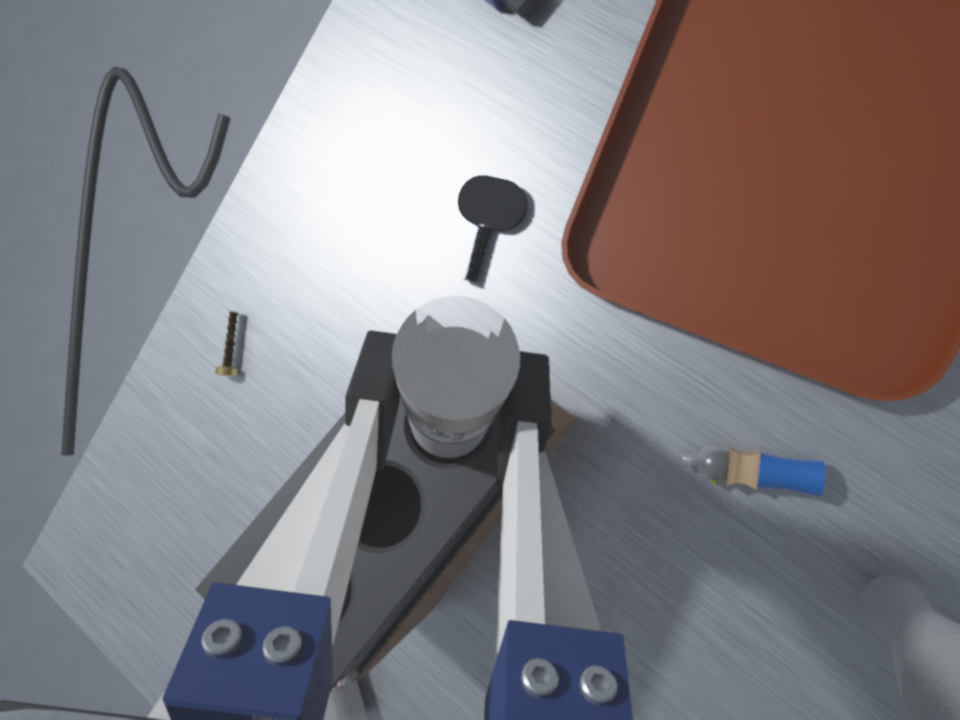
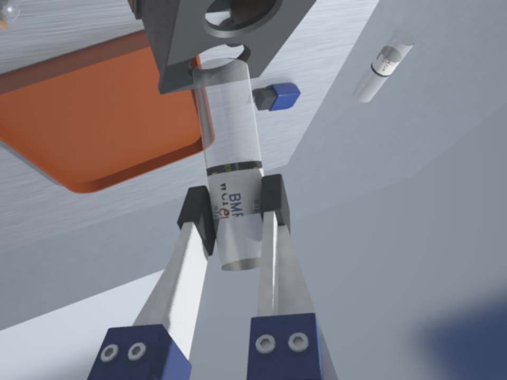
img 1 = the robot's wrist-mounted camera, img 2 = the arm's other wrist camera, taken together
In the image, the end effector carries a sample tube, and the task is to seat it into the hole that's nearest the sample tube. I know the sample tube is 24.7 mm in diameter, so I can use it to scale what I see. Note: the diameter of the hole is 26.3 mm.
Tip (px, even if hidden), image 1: (449,419)
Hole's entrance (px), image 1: (447,423)
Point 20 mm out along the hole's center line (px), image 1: (436,412)
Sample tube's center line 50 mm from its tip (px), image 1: (452,391)
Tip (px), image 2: (220,68)
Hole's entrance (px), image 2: (219,62)
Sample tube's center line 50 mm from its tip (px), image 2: (236,179)
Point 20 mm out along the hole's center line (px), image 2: (233,104)
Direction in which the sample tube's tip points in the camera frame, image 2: [-0.14, -0.99, 0.01]
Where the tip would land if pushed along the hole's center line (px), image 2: (218,63)
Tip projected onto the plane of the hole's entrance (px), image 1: (450,420)

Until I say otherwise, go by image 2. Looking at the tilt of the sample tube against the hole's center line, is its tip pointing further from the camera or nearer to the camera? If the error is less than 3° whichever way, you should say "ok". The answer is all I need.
ok

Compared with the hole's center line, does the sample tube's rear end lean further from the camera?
Yes

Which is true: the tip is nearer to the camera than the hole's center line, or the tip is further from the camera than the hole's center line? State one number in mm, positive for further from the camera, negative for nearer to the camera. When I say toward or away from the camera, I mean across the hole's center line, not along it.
1

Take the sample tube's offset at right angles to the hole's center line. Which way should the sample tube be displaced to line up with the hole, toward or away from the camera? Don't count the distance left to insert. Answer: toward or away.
toward

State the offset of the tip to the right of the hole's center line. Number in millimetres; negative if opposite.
0

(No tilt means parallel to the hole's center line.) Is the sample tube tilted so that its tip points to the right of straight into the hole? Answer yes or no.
yes
